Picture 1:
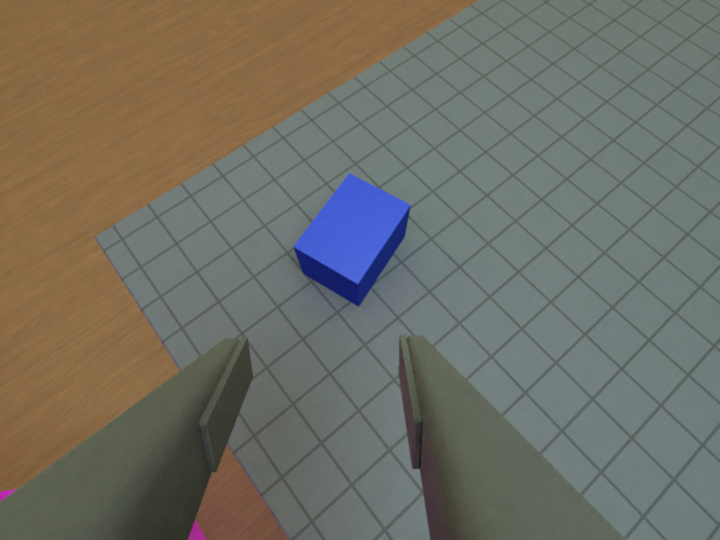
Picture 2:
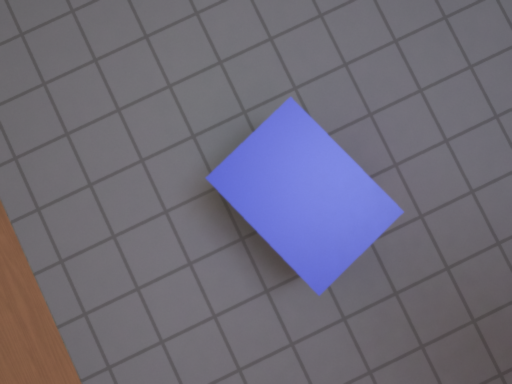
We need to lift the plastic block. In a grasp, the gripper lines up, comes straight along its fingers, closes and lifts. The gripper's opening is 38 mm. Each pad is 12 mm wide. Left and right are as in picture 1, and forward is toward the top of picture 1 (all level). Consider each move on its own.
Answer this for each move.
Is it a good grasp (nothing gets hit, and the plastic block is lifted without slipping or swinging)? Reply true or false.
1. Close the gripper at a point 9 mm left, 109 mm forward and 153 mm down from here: false
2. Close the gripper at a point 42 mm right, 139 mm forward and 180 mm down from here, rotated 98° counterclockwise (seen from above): false
